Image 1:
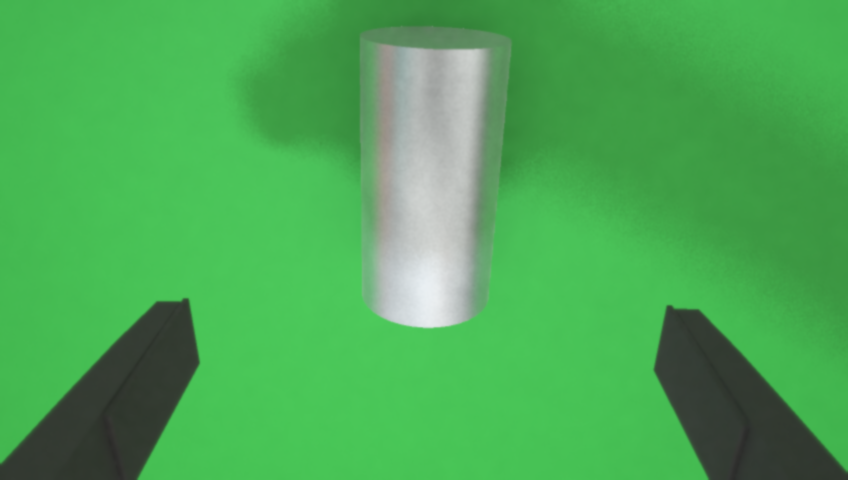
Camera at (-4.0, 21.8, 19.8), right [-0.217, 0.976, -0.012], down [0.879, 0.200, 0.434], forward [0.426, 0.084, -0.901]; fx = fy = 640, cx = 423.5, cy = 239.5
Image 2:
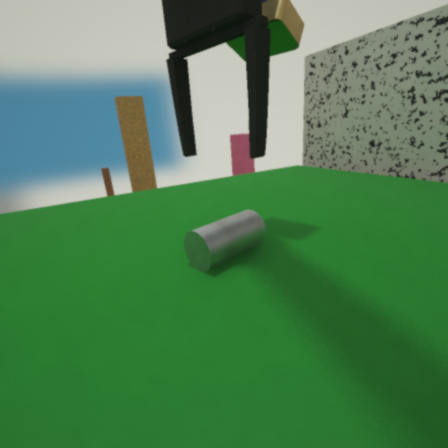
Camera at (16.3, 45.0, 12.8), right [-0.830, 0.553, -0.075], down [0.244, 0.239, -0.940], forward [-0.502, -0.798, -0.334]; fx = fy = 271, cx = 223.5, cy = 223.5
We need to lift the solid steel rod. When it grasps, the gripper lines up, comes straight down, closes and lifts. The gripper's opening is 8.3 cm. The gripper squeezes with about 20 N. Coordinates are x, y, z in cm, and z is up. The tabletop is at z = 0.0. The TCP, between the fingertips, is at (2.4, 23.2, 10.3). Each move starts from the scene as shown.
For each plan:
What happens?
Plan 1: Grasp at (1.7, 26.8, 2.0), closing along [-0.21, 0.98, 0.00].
A finger hits the solid steel rod on the way in.
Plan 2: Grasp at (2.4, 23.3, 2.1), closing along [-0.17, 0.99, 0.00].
It's held firmly, and lifts cleanly.
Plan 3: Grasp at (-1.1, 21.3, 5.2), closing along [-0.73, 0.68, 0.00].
The fingers miss it, and close on air.
